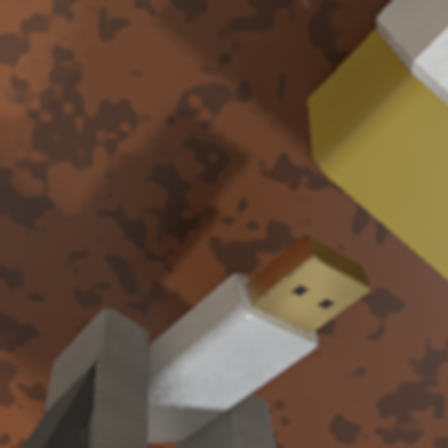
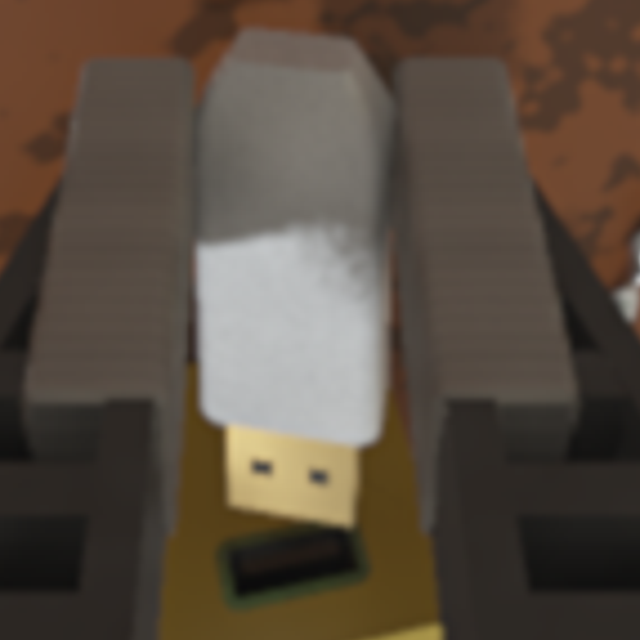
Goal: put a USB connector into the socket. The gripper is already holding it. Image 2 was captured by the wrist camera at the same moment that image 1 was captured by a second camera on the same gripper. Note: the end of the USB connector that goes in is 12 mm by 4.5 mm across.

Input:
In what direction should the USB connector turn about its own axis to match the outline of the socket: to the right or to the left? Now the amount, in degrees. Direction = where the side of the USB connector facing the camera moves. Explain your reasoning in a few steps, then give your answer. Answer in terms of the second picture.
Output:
Across its tip, its midline runs from (232, 485) to (357, 506)
Matched to the socket, that would run from (232, 508) to (356, 483)
So it's rolled about 24° to the left
Answer: 24° right
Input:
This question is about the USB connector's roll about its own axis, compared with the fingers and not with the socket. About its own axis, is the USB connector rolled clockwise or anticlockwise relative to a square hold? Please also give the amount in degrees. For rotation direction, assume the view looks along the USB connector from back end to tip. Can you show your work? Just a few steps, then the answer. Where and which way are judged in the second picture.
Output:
Across its tip, its midline runs from (232, 485) to (357, 506)
Square in the fingers, that would run from (231, 496) to (358, 495)
So it's rolled about 11° clockwise
Answer: 11° clockwise
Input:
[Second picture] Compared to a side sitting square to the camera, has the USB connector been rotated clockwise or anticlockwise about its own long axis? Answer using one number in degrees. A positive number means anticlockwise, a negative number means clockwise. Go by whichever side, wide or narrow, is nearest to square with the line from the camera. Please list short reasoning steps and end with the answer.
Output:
Across its tip, its midline runs from (232, 485) to (357, 506)
Square to the camera, that would run from (231, 495) to (358, 496)
So it's rolled about 11° clockwise
Answer: -11
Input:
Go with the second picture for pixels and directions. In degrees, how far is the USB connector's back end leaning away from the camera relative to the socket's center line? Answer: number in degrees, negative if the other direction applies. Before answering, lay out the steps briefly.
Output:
Tip at (294, 495)
30 mm back along its center line: (294, 242)
If it were straight, that would be at (296, 269)
The difference has a component of 27.2 px further from the camera
At about 9.4 px/mm, that's 27.2 / 9.4 = 2.9 mm
Its back end leans asin(2.9 / 30) = 6° that way, so its tip points nearer to the camera
Answer: 6
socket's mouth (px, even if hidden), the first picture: (396, 214)
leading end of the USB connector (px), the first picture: (339, 261)
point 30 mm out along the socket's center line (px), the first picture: (241, 348)
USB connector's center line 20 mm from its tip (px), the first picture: (240, 337)
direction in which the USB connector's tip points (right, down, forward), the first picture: [0.60, -0.62, -0.50]
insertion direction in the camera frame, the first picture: [0.61, -0.67, -0.42]
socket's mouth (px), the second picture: (292, 561)
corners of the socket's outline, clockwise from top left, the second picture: (225, 550), (347, 523), (361, 572), (234, 601)
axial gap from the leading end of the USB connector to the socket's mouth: 9.9 mm
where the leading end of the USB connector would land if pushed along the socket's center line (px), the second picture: (294, 559)
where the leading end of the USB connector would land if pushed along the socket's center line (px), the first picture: (395, 213)
